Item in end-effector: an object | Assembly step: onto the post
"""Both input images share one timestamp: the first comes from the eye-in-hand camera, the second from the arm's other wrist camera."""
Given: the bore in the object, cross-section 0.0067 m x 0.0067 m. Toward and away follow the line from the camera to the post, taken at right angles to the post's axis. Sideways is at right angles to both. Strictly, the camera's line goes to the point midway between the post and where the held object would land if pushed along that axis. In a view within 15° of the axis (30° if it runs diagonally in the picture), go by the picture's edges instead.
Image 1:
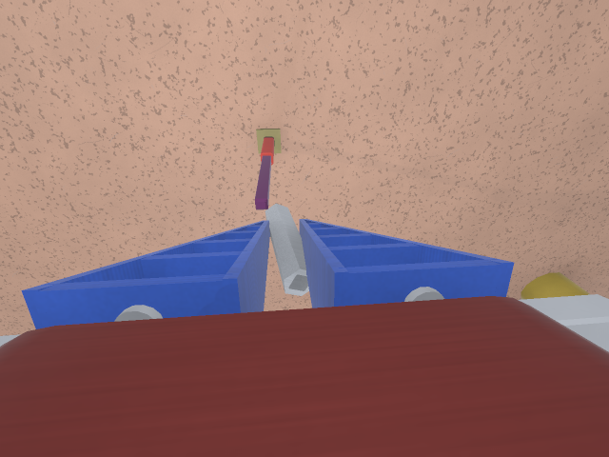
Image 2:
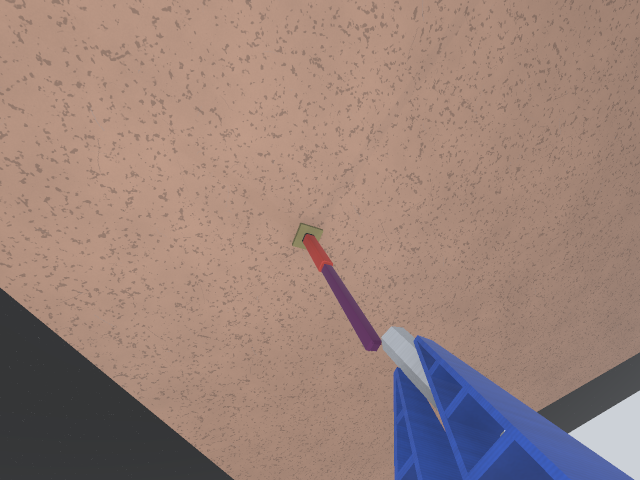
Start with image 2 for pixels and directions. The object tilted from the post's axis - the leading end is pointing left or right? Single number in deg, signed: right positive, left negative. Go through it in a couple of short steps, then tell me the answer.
Leading end at (392, 337)
10 mm back along its center line: (407, 352)
If it were straight, that would be at (405, 355)
The difference has a component of 3.3 px right
At about 2.4 px/mm, that's 3.3 / 2.4 = 1.4 mm
Its tail end leans asin(1.4 / 10) = 8° that way, so its leading end points left
=> -8
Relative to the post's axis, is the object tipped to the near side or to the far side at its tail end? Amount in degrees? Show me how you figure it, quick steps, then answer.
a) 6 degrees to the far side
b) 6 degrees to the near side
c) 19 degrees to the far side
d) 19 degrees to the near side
Leading end at (392, 337)
10 mm back along its center line: (407, 352)
If it were straight, that would be at (405, 355)
The difference has a component of 1.5 px to the near side
At about 1.42 px/mm, that's 1.5 / 1.42 = 1.1 mm
Its tail end leans asin(1.1 / 10) = 6° that way, so its leading end points to the far side
=> b
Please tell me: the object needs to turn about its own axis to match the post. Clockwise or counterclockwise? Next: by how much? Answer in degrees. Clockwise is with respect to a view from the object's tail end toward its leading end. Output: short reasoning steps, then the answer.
Across its leading end, its midline runs from (383, 348) to (401, 327)
Matched to the post, that would run from (387, 350) to (397, 325)
So it's rolled about 28° clockwise
=> counterclockwise, 28 degrees
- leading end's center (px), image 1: (277, 214)
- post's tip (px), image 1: (261, 205)
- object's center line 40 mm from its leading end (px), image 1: (295, 267)
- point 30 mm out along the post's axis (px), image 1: (257, 241)
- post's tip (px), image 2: (375, 347)
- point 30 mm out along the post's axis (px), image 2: (415, 414)
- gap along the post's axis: 1.1 mm
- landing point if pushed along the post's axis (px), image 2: (391, 336)
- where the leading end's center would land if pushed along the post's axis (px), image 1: (277, 213)
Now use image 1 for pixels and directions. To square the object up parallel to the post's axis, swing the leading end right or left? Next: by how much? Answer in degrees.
right, 10 degrees
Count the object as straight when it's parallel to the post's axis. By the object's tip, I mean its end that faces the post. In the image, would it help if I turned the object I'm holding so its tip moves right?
Yes
